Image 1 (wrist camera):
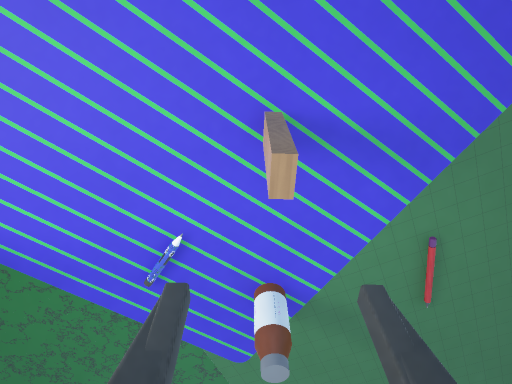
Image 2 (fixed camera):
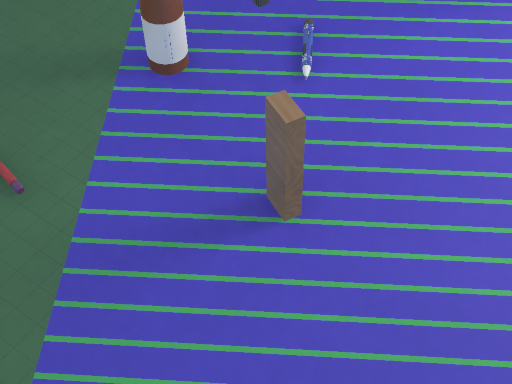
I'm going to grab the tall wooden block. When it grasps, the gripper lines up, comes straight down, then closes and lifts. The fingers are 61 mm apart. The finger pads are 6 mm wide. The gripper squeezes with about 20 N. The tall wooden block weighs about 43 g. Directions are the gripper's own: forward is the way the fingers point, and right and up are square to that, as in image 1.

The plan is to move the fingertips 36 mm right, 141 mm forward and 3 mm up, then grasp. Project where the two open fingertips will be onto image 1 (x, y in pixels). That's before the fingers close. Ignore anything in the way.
(270, 152) and (349, 154)

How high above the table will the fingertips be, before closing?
89 mm

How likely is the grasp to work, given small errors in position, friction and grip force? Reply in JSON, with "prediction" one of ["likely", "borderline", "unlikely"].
{"prediction": "borderline"}

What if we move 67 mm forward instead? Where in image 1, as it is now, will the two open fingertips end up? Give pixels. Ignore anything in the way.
(211, 202) and (321, 204)

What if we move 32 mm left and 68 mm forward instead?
(153, 200) and (263, 202)
